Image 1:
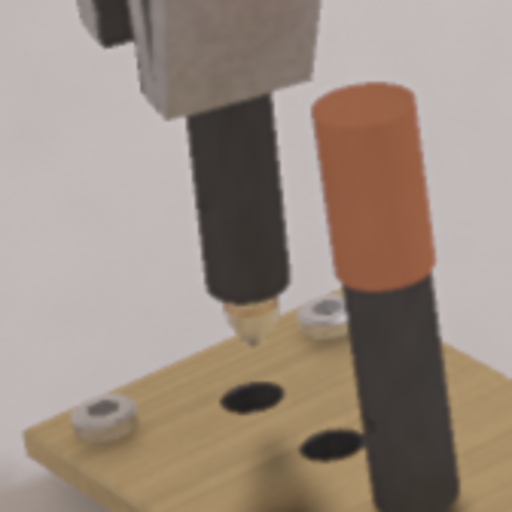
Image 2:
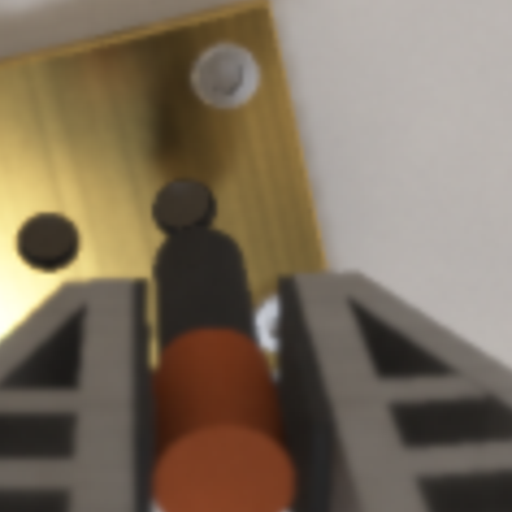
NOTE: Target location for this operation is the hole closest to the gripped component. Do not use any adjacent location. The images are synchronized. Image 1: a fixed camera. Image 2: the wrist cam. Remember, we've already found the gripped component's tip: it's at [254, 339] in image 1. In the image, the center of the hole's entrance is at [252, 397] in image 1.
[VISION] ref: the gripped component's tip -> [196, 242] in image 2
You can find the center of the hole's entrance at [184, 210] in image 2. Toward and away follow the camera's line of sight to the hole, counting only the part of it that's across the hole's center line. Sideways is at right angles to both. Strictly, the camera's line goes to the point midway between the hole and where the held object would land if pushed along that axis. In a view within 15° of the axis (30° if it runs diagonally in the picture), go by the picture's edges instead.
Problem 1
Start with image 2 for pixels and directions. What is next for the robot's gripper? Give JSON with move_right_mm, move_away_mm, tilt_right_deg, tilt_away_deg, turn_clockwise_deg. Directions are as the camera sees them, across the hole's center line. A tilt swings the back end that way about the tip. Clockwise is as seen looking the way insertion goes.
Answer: {"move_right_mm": 0.2, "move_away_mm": -1.1, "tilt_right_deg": 5, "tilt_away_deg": 2, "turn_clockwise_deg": 0}
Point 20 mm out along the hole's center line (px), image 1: [222, 206]
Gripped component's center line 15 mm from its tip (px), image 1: [239, 201]
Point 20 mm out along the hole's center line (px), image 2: [217, 289]
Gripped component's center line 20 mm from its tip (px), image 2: [206, 332]
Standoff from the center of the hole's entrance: 5.7 mm
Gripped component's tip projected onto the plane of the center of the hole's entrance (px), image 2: [187, 221]
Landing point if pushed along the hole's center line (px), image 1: [263, 392]
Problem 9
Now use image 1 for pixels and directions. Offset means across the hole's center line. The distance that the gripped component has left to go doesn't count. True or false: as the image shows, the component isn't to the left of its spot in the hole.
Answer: True
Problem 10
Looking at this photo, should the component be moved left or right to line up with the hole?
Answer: It should be moved left.
